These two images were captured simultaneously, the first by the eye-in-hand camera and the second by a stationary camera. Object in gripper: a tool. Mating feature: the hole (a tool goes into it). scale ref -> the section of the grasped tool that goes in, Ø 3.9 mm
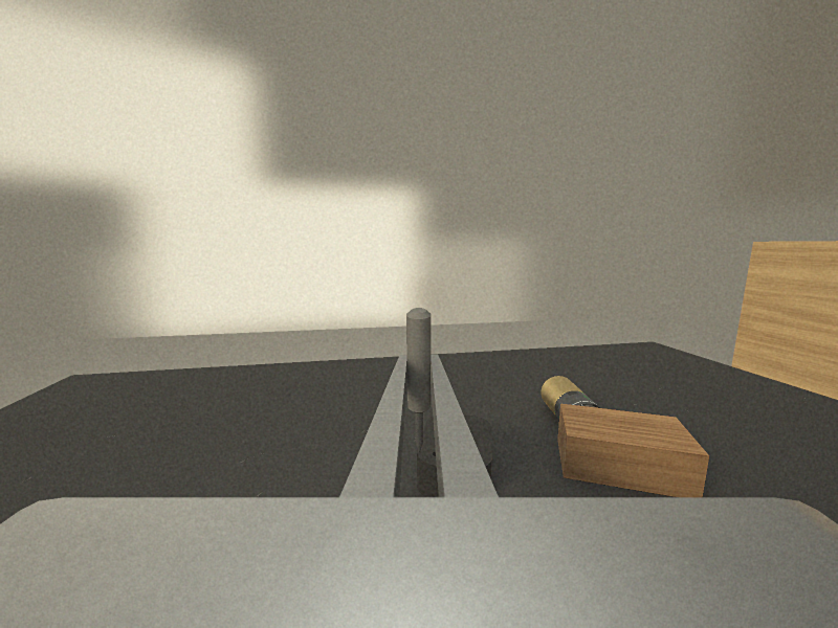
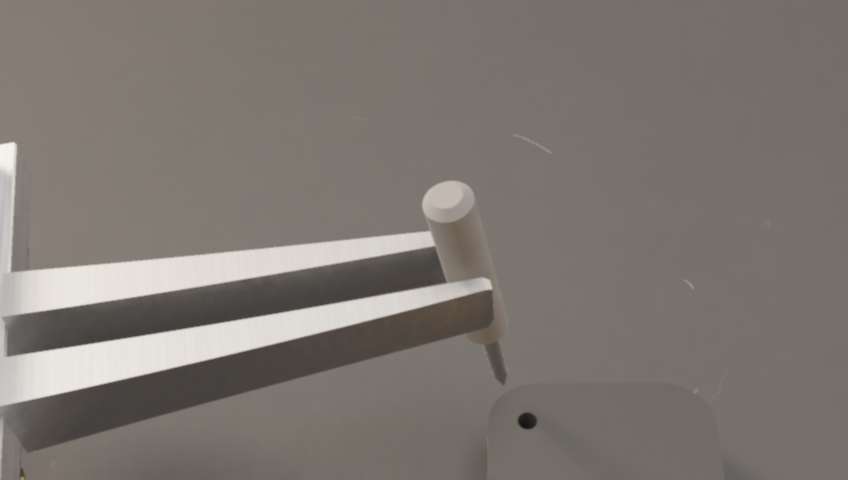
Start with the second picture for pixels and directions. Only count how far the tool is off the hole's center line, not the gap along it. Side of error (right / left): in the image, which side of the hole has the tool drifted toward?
Left
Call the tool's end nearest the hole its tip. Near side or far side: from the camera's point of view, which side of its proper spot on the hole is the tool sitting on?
Far side
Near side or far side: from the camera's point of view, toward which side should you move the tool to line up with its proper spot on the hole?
Near side
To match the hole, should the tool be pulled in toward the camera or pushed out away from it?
Pulled in
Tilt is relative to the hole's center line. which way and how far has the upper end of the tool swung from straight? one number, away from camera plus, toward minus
-2°
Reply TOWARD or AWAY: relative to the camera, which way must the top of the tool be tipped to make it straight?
AWAY
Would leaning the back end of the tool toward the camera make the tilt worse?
Yes
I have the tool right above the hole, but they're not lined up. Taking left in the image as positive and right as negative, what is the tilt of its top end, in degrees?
10°
